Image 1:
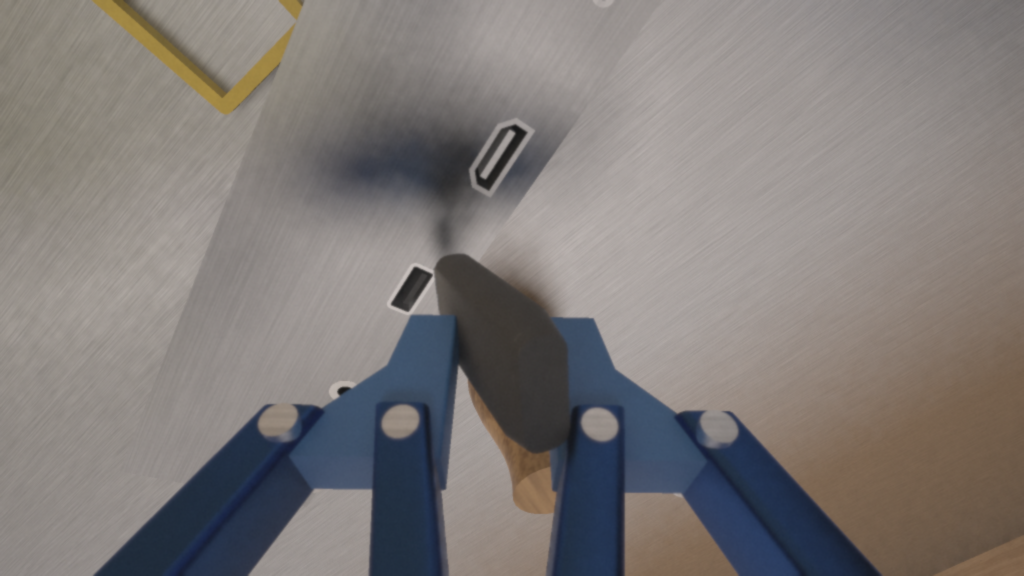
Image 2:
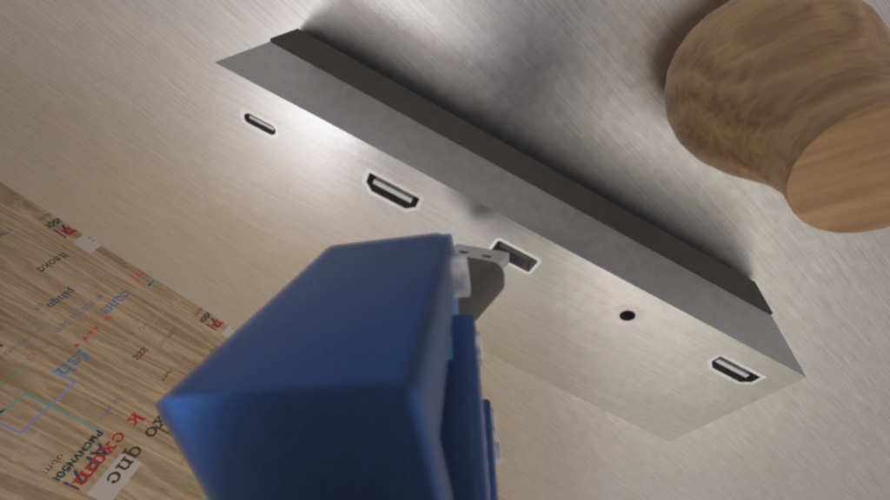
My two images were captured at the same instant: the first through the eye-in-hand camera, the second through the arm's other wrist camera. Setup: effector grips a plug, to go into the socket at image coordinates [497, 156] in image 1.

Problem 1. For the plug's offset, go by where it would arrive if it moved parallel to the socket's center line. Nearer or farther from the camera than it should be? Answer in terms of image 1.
farther
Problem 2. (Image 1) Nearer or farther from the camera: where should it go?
nearer
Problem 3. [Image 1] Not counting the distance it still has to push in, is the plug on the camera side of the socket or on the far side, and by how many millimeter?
On the far side, 22.6 mm.
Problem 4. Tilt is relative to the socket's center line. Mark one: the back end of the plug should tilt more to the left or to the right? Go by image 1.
left
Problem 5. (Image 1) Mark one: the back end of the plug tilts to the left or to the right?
right
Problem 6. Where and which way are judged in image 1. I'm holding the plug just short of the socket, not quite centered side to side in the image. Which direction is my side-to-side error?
Leftward.
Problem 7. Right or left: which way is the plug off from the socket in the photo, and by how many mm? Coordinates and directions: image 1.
Left, 15.9 mm
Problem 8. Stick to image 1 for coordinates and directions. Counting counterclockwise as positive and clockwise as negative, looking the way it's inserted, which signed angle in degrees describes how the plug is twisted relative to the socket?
33.6°
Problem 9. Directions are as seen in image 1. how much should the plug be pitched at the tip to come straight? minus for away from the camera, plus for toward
+14.7°
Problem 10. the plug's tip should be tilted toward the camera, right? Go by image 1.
yes
